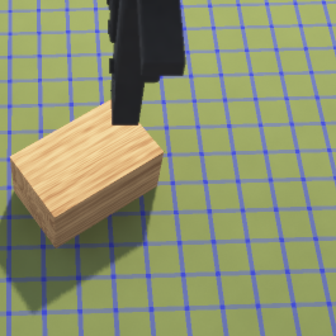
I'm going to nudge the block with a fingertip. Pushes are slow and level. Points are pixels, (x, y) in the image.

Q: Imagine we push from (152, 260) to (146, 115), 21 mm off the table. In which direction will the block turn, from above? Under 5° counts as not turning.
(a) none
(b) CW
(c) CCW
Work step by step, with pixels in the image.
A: In the image, it goes mostly up.
The center of mass is at (86, 172).
The push's line passes right of the center of mass.
Pushing up, right of the center of mass, turns it counterclockwise.
Answer: c
